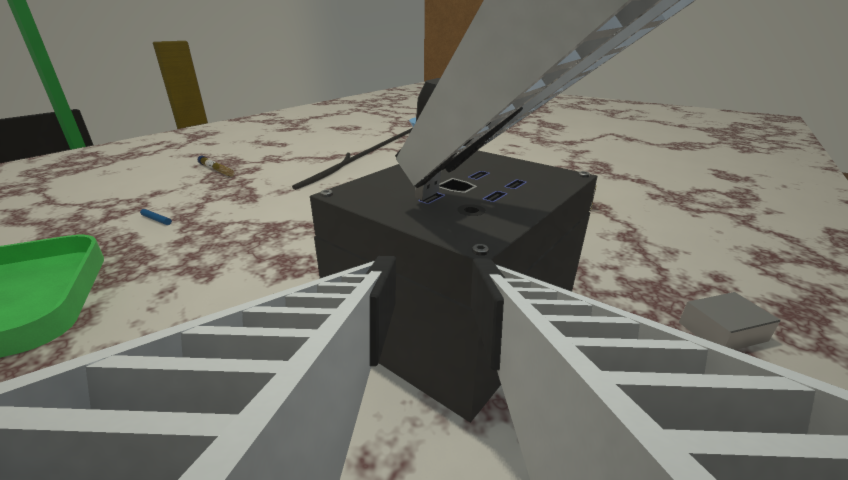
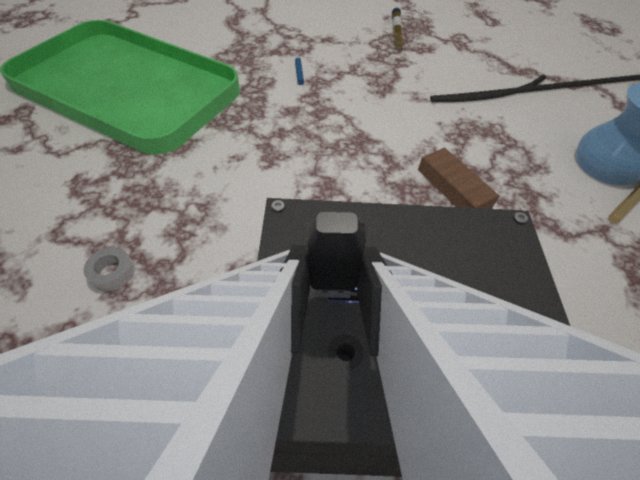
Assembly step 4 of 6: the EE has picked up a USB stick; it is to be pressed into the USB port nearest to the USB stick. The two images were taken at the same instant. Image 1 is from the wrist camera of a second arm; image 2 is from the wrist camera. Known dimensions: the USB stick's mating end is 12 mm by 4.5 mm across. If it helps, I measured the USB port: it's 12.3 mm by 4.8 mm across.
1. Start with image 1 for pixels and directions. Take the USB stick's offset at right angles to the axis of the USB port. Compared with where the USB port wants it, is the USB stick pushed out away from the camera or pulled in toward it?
Pulled in
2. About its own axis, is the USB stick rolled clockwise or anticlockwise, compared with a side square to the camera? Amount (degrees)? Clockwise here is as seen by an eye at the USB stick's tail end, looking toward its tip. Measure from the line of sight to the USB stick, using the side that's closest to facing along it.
Clockwise, 36°
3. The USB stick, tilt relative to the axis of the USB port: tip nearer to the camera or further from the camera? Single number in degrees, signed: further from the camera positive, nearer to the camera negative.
6
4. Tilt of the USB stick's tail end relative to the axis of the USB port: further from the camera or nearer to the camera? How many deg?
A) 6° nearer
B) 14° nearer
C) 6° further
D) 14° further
A
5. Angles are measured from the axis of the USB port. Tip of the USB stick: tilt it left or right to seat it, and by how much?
Right by 5°
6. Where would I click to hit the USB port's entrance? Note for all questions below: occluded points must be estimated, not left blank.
(431,197)
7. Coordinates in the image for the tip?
(426,194)
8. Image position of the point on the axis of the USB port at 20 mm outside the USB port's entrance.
(432,154)
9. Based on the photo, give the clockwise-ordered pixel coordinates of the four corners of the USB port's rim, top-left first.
(419,200), (435,192), (444,195), (427,203)
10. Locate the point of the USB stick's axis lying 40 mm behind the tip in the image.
(436,101)
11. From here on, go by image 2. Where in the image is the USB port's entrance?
(345,294)
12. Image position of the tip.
(332,291)
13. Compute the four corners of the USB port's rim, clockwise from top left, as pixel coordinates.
(328,288), (362,289), (362,301), (328,299)
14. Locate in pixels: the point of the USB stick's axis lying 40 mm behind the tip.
(336,237)
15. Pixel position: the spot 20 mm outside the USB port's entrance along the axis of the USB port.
(350,265)
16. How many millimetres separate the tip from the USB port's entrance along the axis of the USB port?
3 mm
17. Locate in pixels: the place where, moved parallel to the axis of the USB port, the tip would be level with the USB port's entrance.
(332,295)
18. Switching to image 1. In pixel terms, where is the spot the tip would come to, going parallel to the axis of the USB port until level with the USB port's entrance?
(426,201)
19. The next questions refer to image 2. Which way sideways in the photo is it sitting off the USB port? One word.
left
